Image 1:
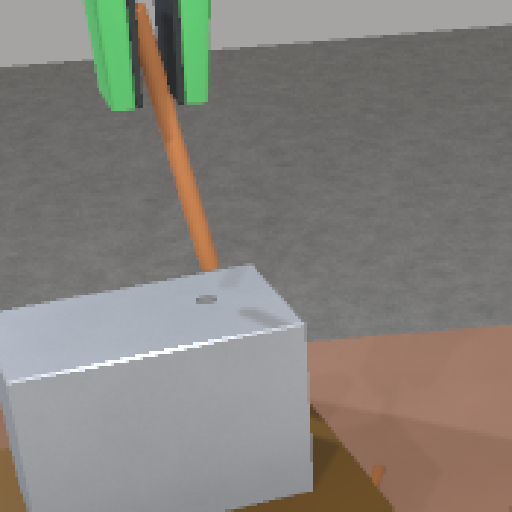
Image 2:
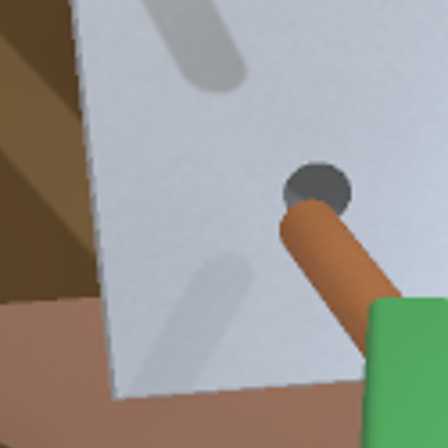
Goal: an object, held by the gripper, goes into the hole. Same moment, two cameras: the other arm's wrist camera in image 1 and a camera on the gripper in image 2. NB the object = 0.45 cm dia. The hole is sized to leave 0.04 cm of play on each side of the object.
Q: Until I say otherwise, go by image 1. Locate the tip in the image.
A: (209, 266)

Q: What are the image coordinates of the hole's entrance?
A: (206, 300)

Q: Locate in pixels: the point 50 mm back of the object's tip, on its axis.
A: (151, 64)

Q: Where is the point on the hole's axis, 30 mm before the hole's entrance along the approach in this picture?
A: (194, 179)

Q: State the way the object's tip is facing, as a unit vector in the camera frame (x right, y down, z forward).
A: [0.22, 0.69, 0.69]

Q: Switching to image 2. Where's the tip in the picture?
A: (307, 227)

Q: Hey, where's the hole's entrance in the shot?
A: (317, 193)

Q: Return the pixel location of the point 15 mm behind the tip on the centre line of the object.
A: (364, 301)

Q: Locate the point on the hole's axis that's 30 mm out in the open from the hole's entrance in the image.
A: (350, 392)

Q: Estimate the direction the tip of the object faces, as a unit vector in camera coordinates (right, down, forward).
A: [-0.23, -0.33, 0.92]

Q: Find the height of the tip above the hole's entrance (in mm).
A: 9.2 mm

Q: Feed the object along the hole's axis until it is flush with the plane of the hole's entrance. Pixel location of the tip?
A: (299, 173)

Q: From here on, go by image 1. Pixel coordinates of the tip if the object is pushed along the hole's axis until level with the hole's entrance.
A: (213, 302)

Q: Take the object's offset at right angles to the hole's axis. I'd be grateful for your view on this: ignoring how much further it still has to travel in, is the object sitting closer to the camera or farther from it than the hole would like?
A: closer

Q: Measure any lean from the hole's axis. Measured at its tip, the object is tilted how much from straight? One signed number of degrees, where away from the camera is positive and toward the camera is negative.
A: +9°

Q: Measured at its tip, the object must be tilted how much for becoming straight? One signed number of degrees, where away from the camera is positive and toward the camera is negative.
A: -9°
